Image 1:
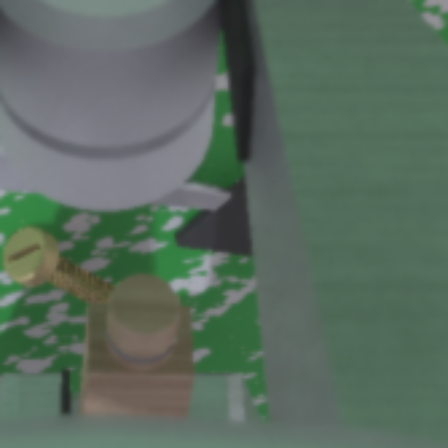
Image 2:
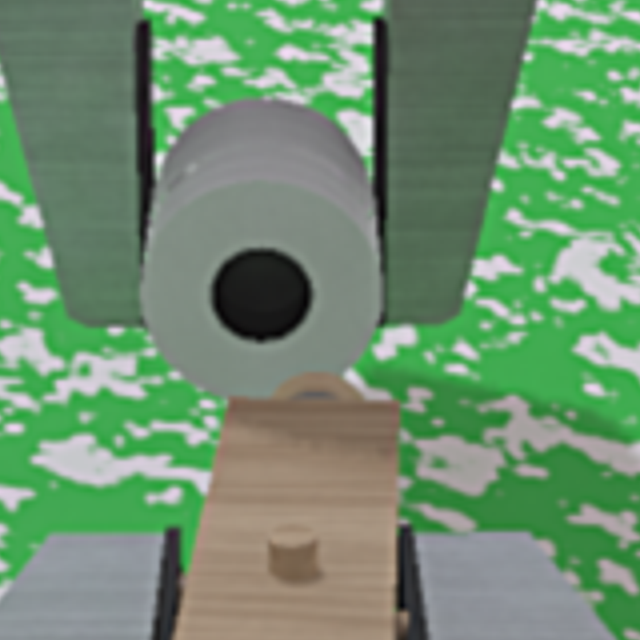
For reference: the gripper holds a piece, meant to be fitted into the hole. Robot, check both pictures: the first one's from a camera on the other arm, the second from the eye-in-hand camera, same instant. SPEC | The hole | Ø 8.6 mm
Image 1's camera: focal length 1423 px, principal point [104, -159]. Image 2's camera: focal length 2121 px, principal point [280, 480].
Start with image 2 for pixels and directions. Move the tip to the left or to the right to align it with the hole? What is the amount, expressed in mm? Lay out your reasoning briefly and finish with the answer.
Tip at [318, 419], hole at [261, 295]
Gap along the axis ≈ 29.0 mm
Pushed straight in, it lands at [313, 265]
Its miss has a component of 51.8 px to the right
Scale that way ≈ 12.1 px/mm
Offset = 51.8 / 12.1 = 4.3 mm
So: 4.3 mm left
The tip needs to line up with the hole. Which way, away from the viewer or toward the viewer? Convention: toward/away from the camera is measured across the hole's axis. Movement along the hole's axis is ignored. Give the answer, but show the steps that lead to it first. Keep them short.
Image 2: tip at [318, 419], hole at [261, 295]
Image 1: tip at [145, 303], hole at [104, 117]
Let g be the gap along the axis, d the offset away from image 2's camera, and s the offset to the right in image 2
s ≈ 4.3 mm
In image 2 it looks 8.6 mm out along the axis: 0.39 g + 0.92 d - 0.03 s = 8.6
In image 1 it looks 19.3 mm out along the axis: 0.59 g - 0.81 d = 19.3
Solving: g = 28.9 mm, d = -2.8 mm
So: away
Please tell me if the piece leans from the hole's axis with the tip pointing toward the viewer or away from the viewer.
away
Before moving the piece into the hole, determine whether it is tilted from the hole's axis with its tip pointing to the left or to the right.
right
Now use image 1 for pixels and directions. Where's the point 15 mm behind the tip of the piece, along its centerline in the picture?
[134, 380]
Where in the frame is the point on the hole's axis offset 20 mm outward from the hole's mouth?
[104, 234]
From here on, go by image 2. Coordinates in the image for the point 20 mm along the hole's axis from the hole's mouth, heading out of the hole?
[258, 399]
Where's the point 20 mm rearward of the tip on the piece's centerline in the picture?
[303, 542]
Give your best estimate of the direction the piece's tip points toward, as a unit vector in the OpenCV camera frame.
[0.06, -0.40, 0.91]
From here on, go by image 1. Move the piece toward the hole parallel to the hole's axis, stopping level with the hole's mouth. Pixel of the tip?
[151, 141]
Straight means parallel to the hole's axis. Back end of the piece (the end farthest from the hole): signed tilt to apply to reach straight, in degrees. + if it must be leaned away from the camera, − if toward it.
4°
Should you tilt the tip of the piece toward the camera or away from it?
toward
